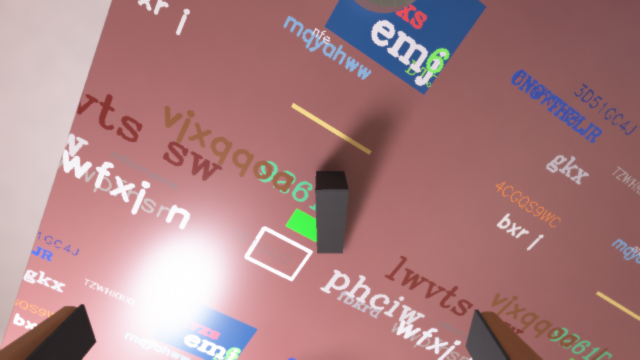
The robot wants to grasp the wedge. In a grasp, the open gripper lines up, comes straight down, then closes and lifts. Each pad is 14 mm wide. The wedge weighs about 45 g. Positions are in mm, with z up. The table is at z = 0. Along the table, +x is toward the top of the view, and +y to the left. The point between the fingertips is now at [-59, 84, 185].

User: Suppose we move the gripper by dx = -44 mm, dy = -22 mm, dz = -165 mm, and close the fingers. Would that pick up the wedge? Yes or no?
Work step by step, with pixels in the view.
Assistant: Open fingertips: [270, 208] and [395, 209]
Their height above the table: 20 mm
Way in: clear.
The fingers overlap it by 14 mm from their tips.
Width at the pads: 24 mm
Once gripped, the pads press on it head-on.
Weight: about 45 g
Center of mass: [330, 208], 2 mm horizontally from the middle of where it's gripped
The pads can hold that.
Answer: Yes
